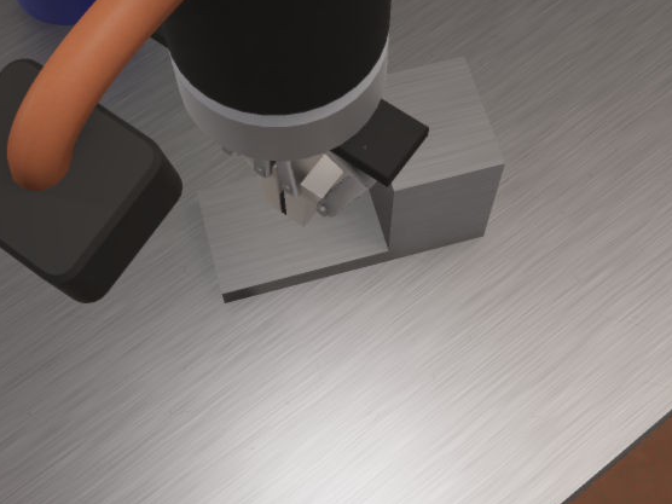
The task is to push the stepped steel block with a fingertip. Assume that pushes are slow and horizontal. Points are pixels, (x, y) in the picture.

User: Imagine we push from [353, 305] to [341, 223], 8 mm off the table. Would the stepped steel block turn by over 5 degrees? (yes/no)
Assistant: yes
